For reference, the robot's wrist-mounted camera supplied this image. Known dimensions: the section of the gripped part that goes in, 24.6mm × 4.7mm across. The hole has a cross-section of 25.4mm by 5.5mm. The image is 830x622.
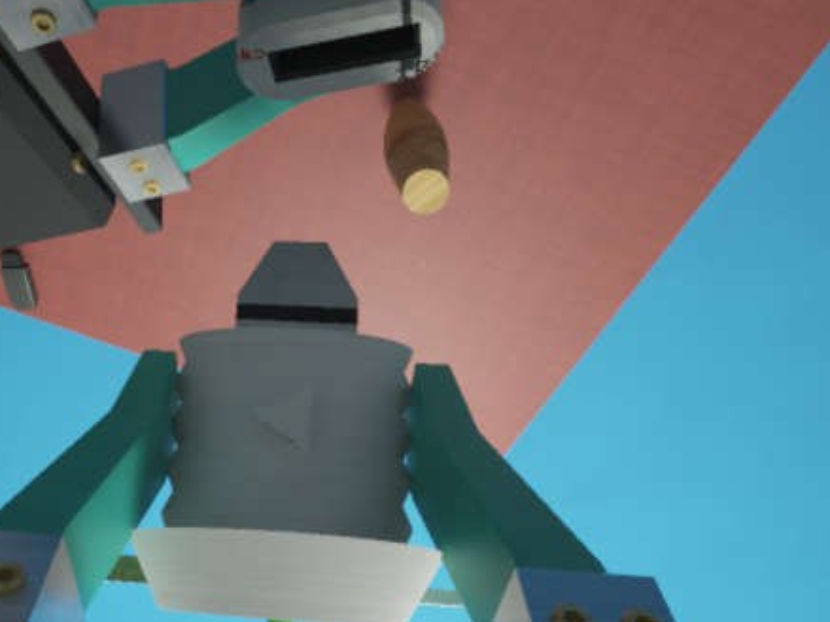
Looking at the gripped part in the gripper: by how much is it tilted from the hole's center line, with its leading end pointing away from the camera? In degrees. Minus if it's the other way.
-1

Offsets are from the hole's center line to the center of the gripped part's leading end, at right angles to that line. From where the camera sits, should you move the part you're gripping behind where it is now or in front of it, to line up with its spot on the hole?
In front

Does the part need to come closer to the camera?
Yes.

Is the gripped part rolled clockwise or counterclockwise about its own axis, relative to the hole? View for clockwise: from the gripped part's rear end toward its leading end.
clockwise

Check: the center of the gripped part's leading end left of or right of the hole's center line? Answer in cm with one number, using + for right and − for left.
-0.82

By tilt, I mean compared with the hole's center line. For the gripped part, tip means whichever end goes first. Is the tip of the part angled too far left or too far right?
Too far right

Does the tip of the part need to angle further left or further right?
Further left
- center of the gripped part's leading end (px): [300, 244]
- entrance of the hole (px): [343, 54]
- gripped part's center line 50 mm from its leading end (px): [287, 475]
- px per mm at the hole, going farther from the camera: 4.5
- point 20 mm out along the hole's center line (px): [344, 145]
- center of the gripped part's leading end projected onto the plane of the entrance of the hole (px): [301, 156]
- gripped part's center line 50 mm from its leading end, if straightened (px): [296, 474]
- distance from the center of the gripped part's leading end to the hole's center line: 2.85 cm
